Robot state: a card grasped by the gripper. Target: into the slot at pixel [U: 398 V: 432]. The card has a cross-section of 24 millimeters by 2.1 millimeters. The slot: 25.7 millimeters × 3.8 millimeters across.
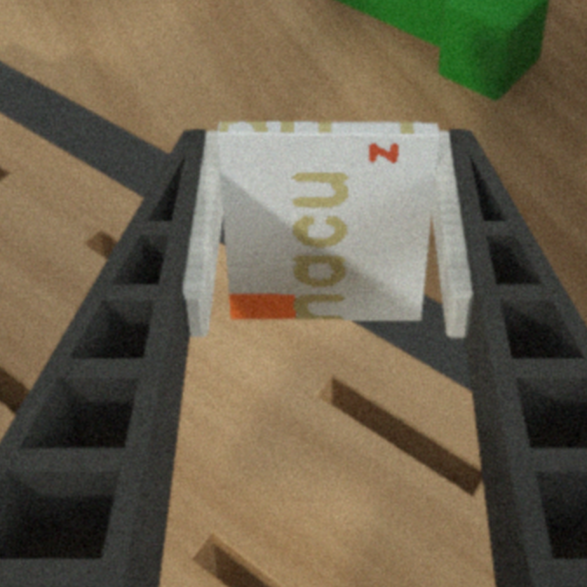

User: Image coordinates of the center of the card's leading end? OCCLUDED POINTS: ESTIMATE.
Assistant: (325, 313)
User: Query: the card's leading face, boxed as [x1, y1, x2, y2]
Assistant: [230, 306, 420, 321]
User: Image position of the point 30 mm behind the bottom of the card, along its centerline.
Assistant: (328, 141)
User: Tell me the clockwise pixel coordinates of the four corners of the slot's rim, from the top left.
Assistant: (331, 375), (485, 472), (472, 495), (317, 394)
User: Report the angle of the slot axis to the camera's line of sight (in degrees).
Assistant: 31°
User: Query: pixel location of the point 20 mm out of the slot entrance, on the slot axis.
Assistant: (405, 344)
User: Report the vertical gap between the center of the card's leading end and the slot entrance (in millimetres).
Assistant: 26.2 mm
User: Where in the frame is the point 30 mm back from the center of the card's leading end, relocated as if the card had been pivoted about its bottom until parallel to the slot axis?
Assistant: (326, 140)
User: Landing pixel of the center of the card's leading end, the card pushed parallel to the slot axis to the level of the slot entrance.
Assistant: (325, 431)
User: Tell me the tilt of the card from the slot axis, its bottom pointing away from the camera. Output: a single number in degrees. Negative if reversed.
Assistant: 0
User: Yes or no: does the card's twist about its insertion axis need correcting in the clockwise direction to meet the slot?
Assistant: Yes
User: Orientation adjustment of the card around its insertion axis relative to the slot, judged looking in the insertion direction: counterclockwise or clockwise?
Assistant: clockwise
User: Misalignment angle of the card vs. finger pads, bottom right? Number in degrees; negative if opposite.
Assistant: -1
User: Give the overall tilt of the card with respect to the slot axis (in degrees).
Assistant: 1°
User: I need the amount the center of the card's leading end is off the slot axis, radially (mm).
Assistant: 10.5 mm
